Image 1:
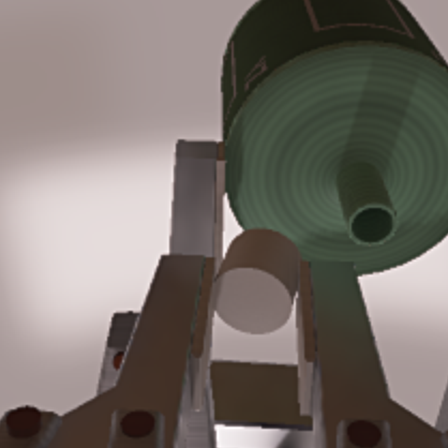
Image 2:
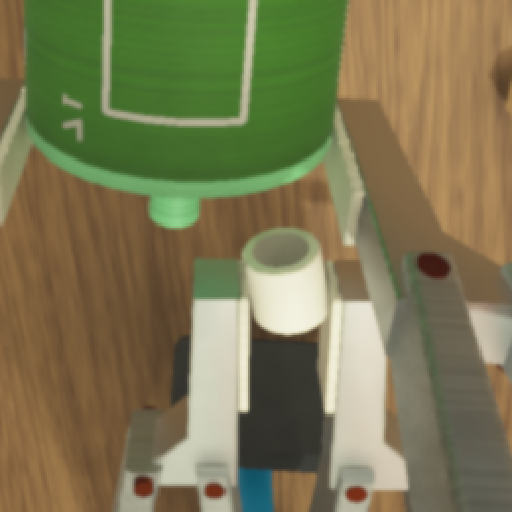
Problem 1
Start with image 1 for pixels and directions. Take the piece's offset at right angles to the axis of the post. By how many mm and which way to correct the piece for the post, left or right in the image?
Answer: 22.3 mm right
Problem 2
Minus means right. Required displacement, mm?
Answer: -22.3 mm
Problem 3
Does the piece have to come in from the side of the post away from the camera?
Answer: Yes
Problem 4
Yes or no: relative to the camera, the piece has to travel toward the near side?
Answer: Yes
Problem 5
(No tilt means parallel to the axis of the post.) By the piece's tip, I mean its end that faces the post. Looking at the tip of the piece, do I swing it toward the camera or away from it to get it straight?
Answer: Toward
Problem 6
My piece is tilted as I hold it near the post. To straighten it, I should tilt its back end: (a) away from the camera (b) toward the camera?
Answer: a
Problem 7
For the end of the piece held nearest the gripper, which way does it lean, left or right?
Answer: left
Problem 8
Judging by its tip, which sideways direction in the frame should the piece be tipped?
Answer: Left
